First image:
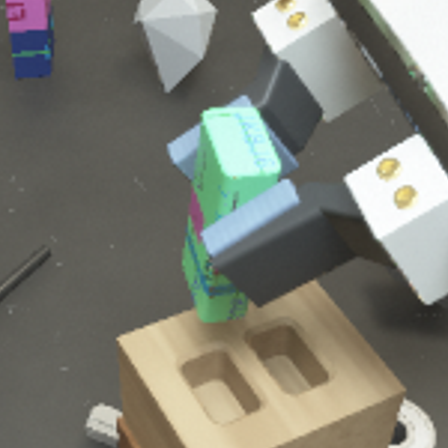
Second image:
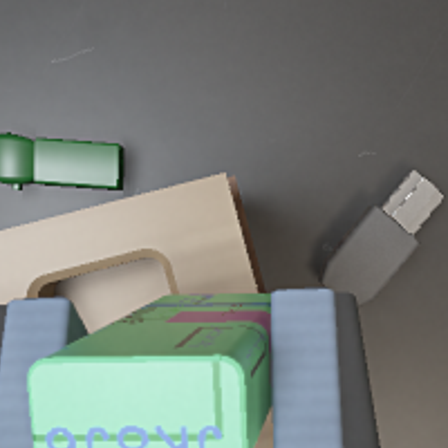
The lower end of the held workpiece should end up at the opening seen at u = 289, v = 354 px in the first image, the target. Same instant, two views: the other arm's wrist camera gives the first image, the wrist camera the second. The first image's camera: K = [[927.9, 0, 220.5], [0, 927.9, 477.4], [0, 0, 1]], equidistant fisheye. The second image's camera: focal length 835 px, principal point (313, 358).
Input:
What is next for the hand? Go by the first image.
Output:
Swing the held workpiece's back end 5° to the left and 7° further from the camera, pivoting on its tip. Roll it 13° anticlockwise, as seen from its back end. Shift the held workpiece 2.00 cm to the right and 0.86 cm nearer to the camera. Then push it straight in.
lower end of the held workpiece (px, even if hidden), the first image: (214, 288)
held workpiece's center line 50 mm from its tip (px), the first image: (240, 140)
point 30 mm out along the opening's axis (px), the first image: (301, 268)
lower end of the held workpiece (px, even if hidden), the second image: (223, 332)
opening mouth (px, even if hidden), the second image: (140, 420)
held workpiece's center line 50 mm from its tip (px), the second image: (137, 419)
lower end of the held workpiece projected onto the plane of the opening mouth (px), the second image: (225, 324)
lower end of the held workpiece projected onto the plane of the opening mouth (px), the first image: (212, 322)
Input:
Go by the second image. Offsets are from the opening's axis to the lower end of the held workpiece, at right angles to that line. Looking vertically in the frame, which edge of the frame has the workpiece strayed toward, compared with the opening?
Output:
The top edge
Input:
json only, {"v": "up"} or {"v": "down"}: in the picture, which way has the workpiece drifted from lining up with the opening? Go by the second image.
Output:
{"v": "up"}
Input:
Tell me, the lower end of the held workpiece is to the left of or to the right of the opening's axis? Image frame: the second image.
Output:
right
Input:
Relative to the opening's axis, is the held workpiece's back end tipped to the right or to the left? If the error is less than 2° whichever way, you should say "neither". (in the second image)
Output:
left
